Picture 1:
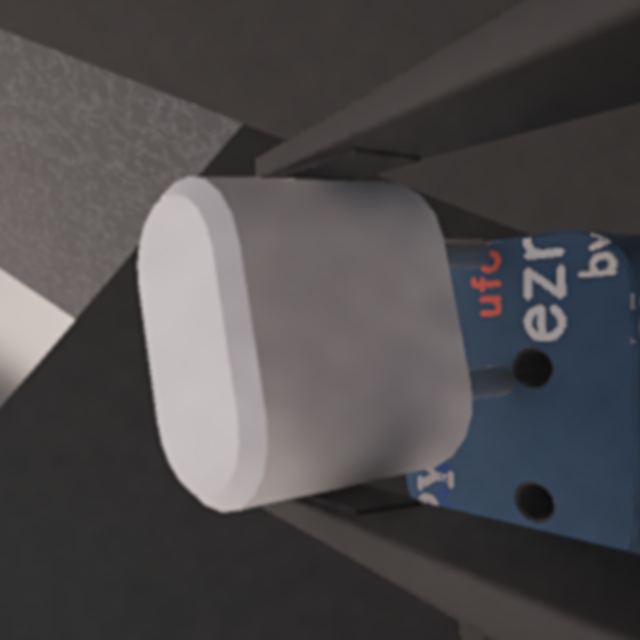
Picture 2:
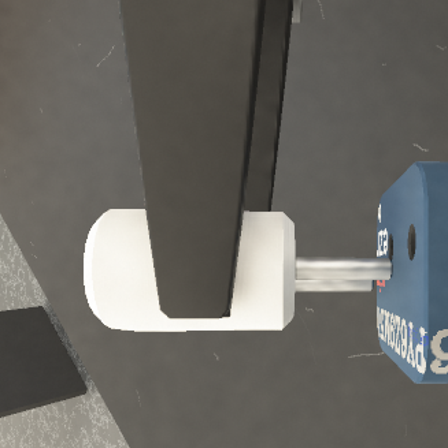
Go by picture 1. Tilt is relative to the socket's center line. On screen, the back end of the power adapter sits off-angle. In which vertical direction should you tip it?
Up
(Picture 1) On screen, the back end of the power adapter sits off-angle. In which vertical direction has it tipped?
Down
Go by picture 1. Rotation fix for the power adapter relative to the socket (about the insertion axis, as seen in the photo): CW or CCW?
CW
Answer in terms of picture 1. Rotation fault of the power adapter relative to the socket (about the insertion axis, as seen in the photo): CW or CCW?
CCW
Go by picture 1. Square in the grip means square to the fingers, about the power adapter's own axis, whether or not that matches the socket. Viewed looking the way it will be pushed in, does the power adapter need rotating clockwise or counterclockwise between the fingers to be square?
clockwise
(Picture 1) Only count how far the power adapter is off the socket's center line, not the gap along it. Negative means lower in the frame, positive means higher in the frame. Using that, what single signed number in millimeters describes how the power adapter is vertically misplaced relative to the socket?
+18 mm
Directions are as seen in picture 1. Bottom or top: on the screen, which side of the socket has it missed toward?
top
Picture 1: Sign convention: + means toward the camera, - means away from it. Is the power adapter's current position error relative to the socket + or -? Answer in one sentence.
The error is -.
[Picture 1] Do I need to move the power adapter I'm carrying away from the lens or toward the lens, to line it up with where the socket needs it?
I need to move it toward the lens.
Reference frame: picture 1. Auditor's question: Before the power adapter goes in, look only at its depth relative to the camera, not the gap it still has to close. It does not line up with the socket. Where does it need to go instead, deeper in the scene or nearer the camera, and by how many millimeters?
Nearer the camera, 4 mm
